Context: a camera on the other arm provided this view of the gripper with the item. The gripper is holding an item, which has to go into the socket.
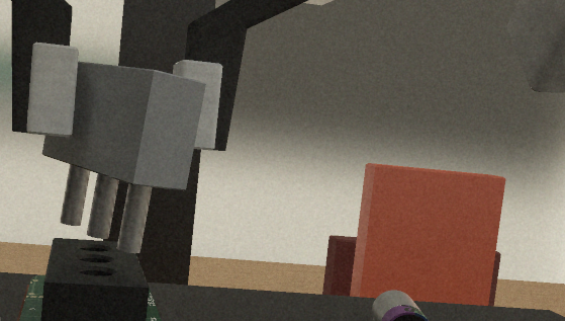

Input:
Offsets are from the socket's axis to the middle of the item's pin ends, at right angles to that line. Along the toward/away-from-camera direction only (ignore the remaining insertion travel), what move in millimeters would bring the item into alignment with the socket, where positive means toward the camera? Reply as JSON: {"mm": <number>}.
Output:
{"mm": -2.1}

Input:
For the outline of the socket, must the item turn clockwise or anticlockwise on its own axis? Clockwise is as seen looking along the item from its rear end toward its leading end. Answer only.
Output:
clockwise

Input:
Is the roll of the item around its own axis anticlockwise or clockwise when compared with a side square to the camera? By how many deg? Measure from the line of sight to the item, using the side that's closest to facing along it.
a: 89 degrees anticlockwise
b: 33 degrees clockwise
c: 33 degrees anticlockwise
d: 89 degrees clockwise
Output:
c

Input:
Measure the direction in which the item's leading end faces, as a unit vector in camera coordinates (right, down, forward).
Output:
[-0.19, 0.98, 0.08]

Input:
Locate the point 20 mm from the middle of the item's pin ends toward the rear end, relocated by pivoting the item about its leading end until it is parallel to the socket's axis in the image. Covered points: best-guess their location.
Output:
(105, 143)

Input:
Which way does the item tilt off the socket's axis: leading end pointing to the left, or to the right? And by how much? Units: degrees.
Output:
5 degrees left

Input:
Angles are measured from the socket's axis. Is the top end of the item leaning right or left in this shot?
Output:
Right.

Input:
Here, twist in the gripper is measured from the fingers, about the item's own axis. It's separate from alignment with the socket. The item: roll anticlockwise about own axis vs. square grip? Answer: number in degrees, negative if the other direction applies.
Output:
30

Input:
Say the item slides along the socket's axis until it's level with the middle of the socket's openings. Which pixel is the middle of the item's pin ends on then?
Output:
(95, 260)

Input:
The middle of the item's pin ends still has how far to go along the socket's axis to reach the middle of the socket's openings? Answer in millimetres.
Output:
5.3 mm

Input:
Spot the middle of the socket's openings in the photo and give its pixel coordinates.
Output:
(95, 258)
